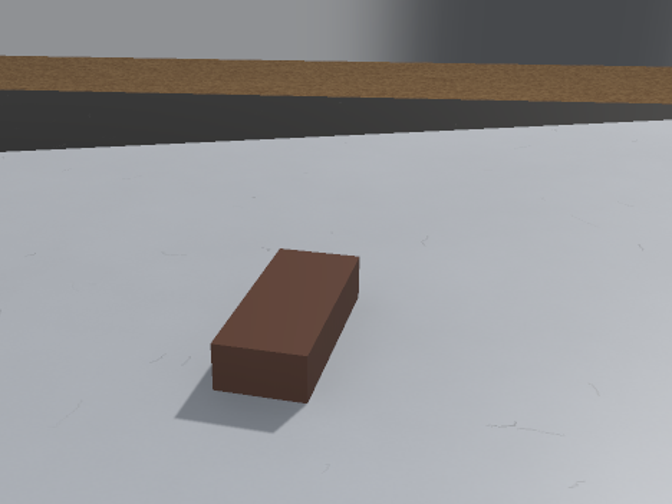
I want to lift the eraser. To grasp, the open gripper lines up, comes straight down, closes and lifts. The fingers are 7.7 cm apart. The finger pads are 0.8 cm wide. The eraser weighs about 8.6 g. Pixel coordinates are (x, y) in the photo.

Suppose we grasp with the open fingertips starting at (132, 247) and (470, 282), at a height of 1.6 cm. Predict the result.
The fingers miss it, and close on air.
